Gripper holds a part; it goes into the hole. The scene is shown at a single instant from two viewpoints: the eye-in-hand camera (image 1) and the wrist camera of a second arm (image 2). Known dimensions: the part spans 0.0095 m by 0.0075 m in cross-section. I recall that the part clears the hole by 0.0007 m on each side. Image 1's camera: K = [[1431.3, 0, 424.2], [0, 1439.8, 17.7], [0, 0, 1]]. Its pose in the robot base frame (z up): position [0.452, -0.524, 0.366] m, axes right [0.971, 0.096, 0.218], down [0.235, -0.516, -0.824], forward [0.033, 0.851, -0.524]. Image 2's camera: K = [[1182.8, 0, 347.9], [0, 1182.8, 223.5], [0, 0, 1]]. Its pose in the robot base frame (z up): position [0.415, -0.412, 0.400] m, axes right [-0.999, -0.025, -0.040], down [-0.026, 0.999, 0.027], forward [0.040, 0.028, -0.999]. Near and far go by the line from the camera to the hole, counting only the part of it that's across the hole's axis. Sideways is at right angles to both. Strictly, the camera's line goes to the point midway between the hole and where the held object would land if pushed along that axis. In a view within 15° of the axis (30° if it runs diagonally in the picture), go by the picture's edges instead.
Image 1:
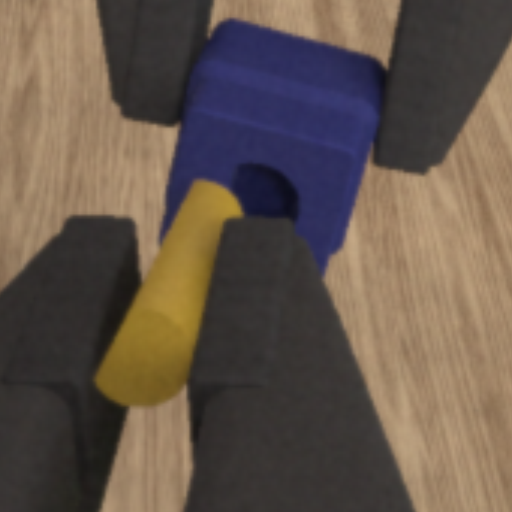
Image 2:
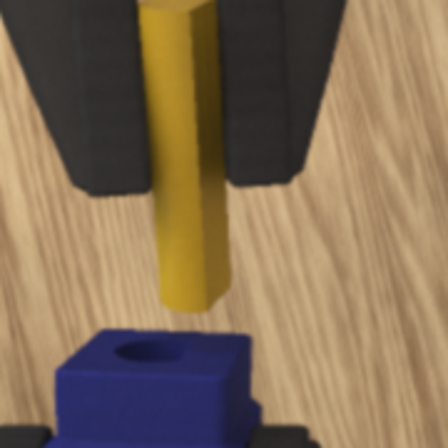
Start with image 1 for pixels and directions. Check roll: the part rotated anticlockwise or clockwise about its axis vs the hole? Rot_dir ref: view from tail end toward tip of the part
Clockwise

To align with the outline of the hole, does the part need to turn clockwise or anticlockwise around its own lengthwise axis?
Anticlockwise

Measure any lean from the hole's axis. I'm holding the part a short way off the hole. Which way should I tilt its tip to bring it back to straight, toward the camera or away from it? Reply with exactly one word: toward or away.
toward

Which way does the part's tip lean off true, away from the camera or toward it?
Away

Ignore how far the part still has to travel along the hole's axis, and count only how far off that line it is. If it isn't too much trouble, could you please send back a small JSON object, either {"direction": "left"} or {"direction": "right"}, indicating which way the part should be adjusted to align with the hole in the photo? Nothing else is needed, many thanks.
{"direction": "right"}

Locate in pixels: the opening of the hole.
[255, 202]

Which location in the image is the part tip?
[201, 220]

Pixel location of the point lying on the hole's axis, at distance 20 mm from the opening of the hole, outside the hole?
[222, 301]

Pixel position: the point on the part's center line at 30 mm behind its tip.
[152, 329]

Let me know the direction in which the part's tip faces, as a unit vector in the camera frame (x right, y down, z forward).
[0.00, -0.20, 0.98]

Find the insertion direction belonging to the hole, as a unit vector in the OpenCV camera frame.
[0.07, -0.40, 0.91]

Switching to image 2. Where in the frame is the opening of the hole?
[158, 350]

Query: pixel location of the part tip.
[199, 296]

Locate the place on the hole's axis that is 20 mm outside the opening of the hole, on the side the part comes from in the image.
[157, 191]

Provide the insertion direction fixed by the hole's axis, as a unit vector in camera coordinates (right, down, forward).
[-0.02, 0.99, 0.16]

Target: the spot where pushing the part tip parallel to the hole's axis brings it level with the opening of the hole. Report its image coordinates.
[199, 353]

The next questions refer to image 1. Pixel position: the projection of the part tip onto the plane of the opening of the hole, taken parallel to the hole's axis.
[213, 188]

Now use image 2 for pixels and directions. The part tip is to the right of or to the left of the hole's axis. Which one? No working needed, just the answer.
Right

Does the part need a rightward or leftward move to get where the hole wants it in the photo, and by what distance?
Leftward, 5 mm
